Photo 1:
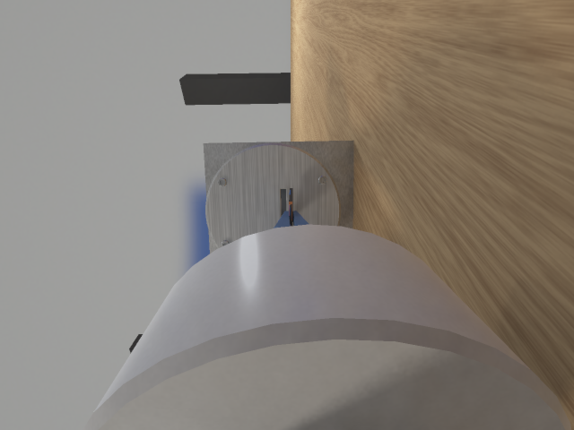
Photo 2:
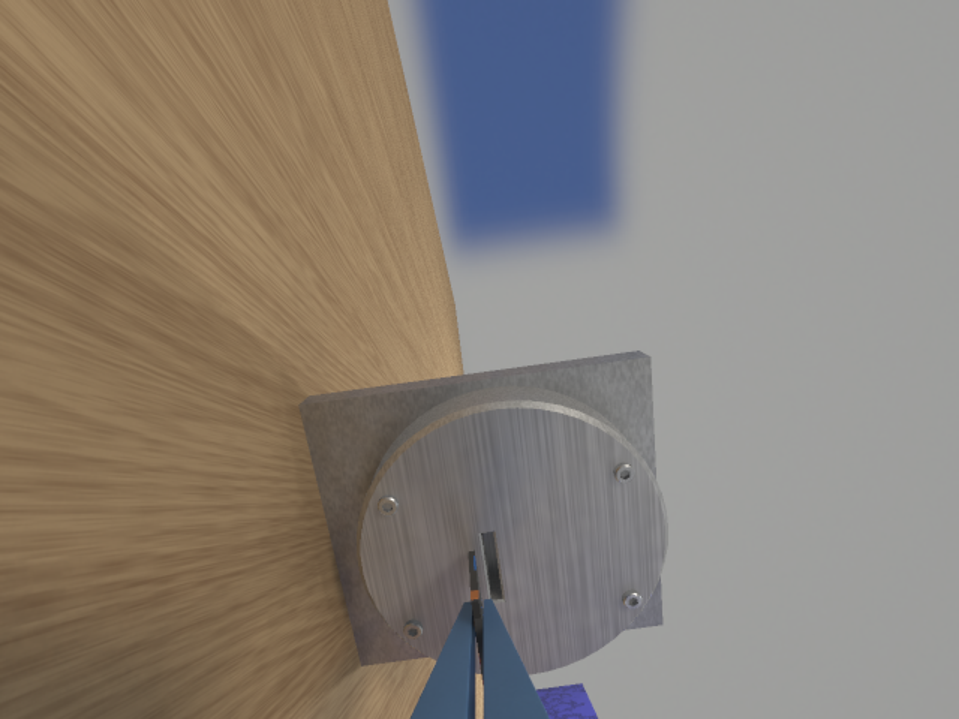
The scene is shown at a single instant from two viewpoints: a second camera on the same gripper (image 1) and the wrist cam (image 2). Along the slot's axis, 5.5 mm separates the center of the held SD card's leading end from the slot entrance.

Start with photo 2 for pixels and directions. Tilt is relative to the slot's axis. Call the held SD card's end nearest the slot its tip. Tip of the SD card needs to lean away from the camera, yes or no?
No
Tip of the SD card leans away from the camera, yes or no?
Yes
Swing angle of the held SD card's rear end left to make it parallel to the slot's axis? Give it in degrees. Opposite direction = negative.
+2
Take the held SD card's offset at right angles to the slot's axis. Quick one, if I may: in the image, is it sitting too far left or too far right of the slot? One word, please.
left
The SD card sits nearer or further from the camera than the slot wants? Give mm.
Further, 3 mm.
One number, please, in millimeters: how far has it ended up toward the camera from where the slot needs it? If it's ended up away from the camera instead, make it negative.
-3 mm
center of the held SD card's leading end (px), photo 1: [291, 203]
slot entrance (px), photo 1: [283, 206]
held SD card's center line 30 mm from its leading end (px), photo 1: [290, 220]
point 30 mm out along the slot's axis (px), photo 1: [284, 210]
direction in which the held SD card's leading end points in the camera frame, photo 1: [0.03, -0.40, 0.91]
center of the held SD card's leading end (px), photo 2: [476, 588]
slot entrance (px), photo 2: [492, 568]
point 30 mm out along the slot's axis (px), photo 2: [499, 646]
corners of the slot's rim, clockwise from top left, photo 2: [481, 534], [493, 533], [503, 600], [491, 602]
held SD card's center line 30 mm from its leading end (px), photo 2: [481, 643]
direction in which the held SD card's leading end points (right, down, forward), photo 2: [-0.05, 0.07, 1.00]
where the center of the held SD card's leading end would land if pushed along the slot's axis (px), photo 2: [476, 576]
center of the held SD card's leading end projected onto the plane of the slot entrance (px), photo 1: [291, 202]
